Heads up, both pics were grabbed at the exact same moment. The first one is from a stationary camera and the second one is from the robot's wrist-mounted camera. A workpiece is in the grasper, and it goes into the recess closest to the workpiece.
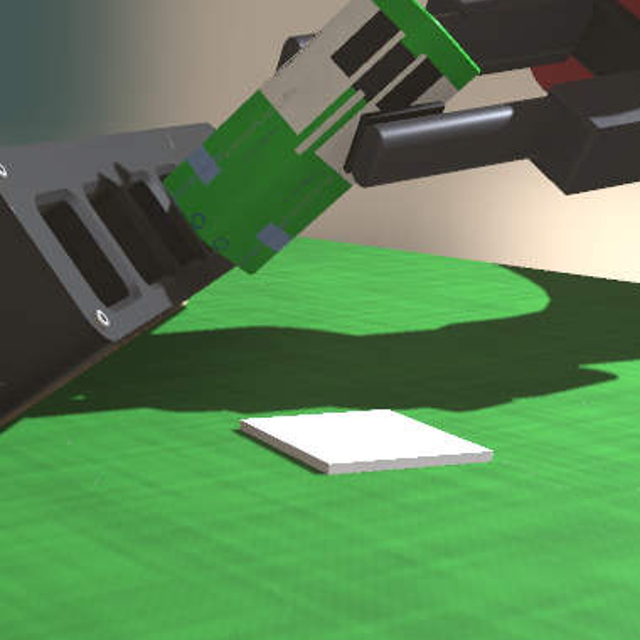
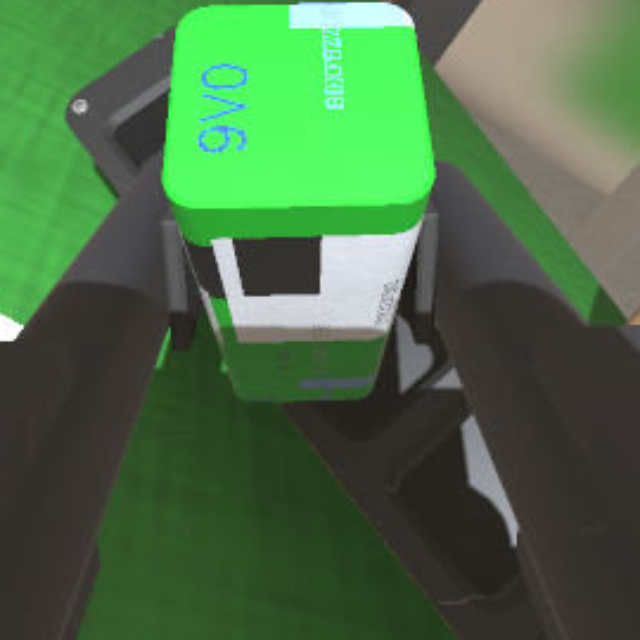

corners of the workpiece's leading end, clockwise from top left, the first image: (158,180), (211,218), (254,278), (201,241)
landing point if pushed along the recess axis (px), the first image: (178,248)
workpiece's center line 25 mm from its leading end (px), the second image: (301,280)
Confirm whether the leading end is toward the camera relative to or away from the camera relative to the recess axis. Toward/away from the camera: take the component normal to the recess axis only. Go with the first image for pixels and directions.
toward
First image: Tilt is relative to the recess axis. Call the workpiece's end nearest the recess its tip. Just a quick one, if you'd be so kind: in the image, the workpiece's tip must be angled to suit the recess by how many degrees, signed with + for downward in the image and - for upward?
-7.8°
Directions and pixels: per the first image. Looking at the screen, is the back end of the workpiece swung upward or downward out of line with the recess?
upward
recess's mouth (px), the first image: (165,219)
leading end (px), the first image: (206,229)
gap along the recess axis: 0.91 cm
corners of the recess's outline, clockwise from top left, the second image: (271,335), (370,255), (459,349), (355,440)
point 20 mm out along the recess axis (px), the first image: (226,175)
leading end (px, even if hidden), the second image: (302,332)
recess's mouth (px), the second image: (363,342)
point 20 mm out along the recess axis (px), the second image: (355,310)
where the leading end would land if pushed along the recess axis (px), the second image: (309,345)
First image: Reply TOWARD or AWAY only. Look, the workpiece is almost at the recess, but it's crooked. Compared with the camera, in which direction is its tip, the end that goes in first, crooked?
TOWARD
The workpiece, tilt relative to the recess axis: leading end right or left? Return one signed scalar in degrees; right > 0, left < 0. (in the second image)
-8.5
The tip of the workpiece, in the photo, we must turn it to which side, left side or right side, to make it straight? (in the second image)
right
